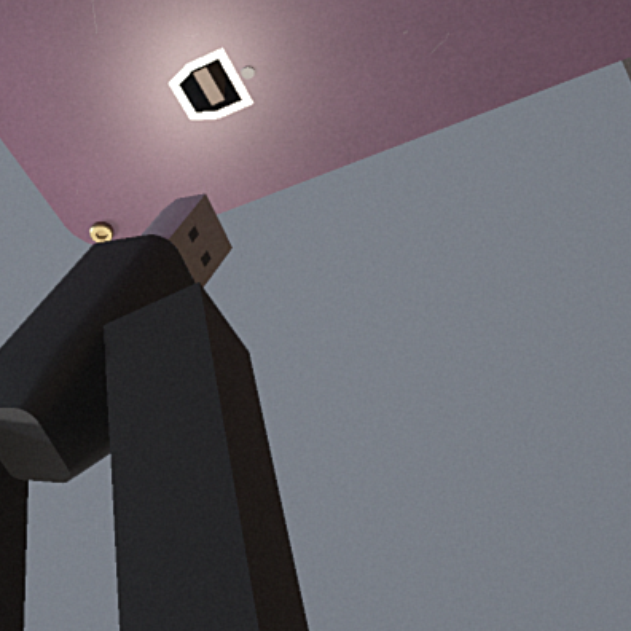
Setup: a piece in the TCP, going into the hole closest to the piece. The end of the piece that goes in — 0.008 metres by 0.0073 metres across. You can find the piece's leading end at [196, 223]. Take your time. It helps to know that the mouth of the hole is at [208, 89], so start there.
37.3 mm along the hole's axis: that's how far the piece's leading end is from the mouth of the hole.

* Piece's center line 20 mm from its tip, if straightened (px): [188, 336]
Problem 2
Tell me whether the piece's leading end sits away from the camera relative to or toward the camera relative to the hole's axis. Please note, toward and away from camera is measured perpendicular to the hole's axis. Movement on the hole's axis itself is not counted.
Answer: Toward
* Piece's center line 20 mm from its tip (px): [116, 323]
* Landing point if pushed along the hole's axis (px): [206, 74]
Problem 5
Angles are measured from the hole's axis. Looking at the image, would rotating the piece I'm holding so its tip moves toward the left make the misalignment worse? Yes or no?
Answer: No
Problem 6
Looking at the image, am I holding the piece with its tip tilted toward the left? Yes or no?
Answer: No
